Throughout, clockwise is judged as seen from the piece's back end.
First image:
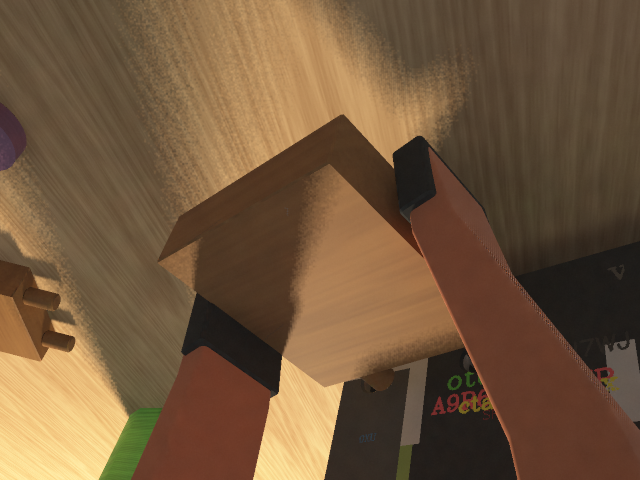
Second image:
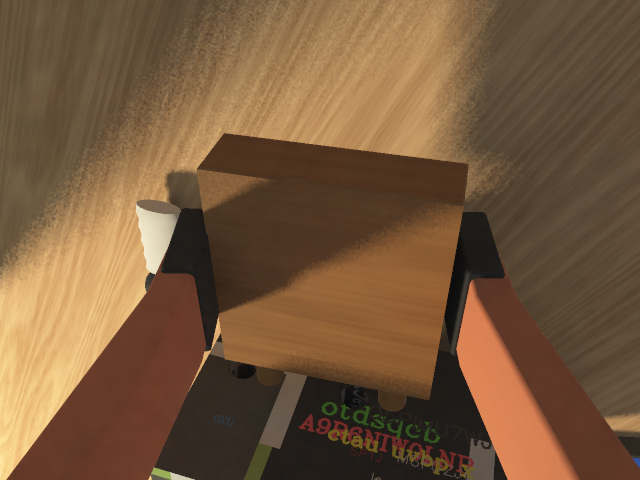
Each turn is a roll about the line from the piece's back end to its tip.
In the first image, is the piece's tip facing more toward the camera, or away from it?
Away
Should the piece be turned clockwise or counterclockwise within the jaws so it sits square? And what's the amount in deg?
13° counterclockwise
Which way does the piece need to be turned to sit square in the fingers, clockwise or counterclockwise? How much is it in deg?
13° counterclockwise
